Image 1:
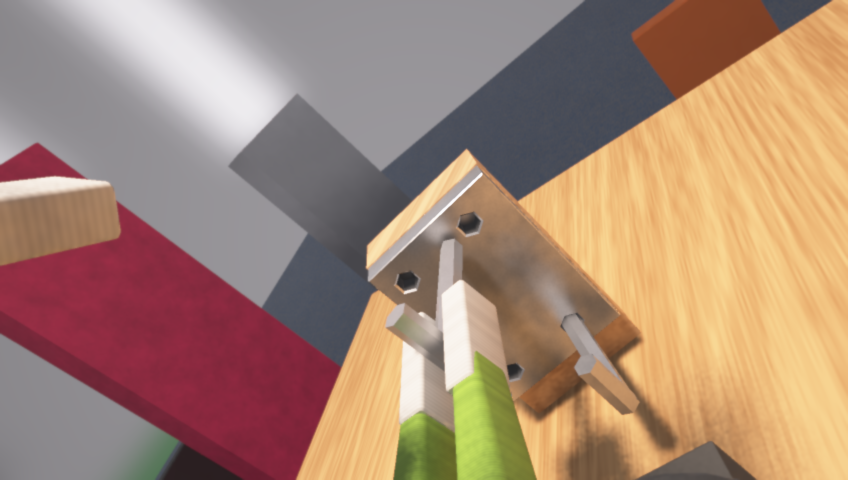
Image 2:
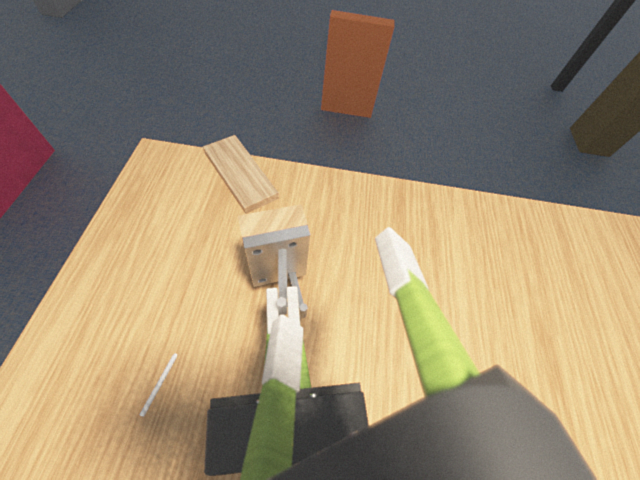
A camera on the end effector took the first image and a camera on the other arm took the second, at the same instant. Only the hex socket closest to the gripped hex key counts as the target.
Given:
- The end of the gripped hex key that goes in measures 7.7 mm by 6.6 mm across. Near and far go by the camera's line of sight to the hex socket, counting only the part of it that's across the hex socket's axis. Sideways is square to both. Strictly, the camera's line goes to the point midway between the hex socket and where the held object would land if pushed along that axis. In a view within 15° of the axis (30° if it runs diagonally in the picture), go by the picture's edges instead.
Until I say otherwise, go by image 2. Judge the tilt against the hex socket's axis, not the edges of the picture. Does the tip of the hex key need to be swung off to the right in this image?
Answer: No.

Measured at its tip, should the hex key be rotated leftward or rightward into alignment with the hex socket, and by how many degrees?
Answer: Leftward, 12°

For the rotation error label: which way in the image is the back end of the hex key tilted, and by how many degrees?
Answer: Left, 12°

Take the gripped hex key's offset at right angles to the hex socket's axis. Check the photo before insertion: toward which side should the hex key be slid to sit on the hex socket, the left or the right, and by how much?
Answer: The right, 10 mm

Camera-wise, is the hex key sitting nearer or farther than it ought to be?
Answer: nearer

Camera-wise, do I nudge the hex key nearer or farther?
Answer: farther

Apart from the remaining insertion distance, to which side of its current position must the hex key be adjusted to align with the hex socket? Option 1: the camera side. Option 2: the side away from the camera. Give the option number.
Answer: 2
